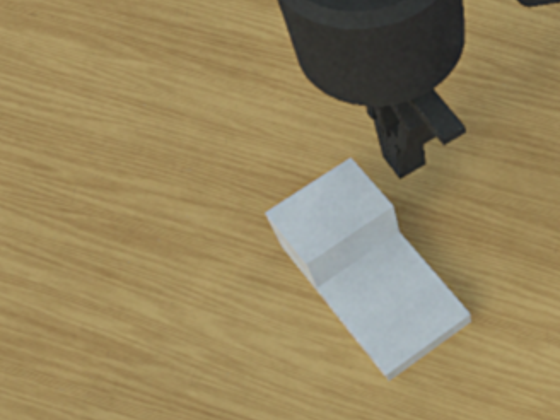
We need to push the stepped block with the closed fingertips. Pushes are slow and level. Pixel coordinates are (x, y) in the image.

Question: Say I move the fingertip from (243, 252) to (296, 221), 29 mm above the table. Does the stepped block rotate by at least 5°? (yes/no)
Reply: yes
